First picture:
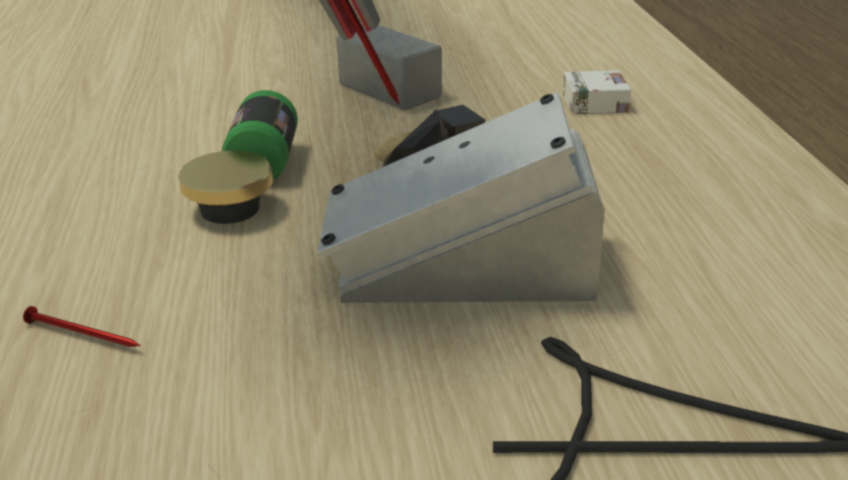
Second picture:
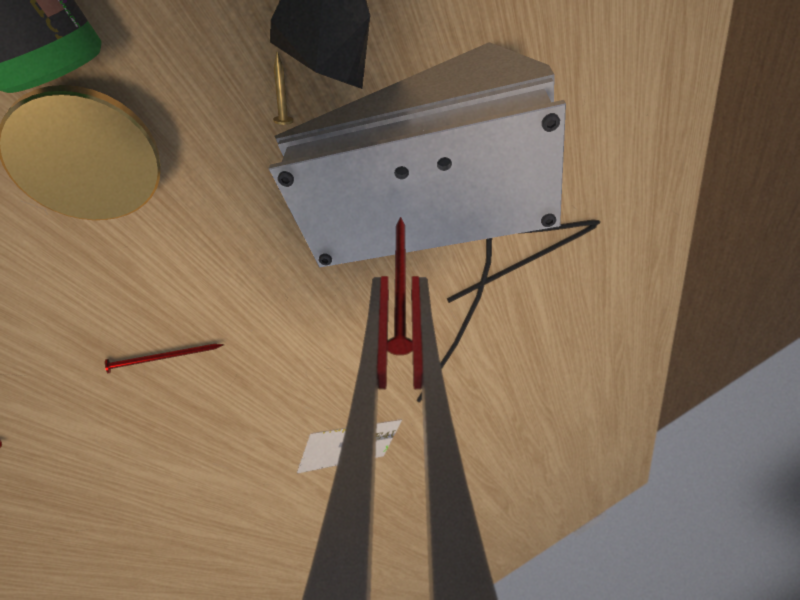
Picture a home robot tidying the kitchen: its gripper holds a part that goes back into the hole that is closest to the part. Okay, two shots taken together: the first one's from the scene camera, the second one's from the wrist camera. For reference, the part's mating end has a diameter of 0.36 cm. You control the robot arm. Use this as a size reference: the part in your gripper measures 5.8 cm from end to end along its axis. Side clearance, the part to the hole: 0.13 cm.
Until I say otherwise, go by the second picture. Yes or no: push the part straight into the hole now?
Yes. It's lined up and straight, so guide it straight in.
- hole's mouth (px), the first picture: (428, 159)
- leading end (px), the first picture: (399, 104)
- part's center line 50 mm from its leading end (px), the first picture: (346, 3)
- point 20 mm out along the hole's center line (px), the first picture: (409, 123)
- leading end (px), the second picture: (400, 217)
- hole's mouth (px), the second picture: (401, 172)
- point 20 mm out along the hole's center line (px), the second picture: (401, 201)
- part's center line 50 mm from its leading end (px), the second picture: (400, 324)
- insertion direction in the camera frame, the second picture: [0.01, -0.74, 0.67]
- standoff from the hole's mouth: 29.8 mm
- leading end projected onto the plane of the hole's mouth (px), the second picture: (401, 172)
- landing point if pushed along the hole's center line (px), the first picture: (428, 160)
